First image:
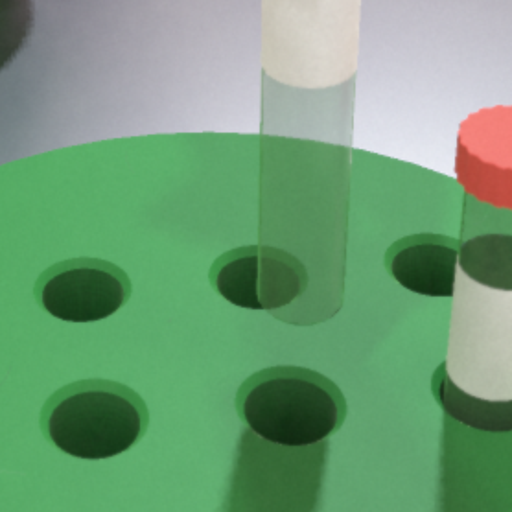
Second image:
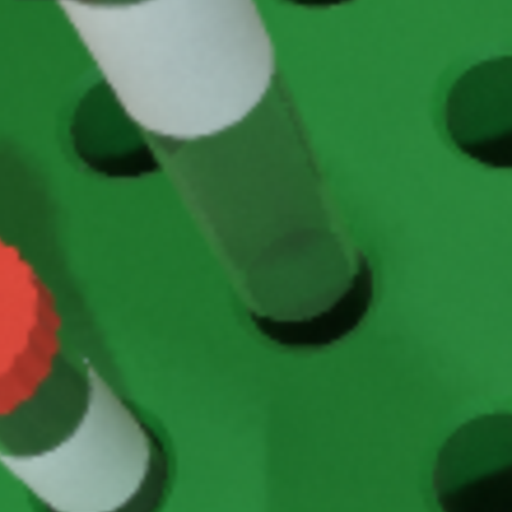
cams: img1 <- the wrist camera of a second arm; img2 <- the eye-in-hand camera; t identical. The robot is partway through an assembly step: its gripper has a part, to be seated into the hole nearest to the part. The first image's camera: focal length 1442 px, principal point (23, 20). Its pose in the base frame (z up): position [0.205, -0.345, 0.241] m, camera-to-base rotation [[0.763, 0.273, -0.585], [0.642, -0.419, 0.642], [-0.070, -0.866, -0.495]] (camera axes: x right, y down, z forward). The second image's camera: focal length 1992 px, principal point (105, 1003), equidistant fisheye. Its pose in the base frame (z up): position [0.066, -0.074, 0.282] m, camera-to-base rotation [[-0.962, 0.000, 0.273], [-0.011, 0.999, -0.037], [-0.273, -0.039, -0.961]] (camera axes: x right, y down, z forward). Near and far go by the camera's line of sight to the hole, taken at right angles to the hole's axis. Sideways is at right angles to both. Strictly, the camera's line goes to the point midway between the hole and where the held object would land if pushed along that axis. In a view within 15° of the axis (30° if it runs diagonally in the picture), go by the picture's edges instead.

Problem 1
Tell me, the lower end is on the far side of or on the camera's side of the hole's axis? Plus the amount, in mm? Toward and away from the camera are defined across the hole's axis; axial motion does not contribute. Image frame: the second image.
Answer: camera's side, 6 mm
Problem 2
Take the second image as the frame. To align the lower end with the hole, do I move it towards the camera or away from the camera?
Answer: away
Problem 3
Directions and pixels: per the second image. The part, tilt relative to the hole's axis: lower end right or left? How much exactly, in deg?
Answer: 0°
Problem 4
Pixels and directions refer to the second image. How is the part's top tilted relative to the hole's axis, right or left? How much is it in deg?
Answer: 0°
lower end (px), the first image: (300, 299)
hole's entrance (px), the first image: (290, 404)
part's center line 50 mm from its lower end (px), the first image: (308, 61)
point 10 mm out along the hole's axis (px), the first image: (291, 363)
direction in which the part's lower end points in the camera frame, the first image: [0.07, 0.86, 0.50]
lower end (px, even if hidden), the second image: (294, 265)
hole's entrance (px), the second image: (305, 282)
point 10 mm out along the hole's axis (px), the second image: (291, 252)
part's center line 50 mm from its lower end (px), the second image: (193, 66)
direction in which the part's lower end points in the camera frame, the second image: [0.28, 0.04, 0.96]
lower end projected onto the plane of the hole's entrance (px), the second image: (323, 324)
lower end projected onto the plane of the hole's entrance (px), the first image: (297, 380)
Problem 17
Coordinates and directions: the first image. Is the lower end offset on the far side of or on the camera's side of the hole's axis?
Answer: far side
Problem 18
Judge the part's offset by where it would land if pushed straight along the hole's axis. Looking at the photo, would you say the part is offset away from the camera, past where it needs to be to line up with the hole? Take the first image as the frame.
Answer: Yes
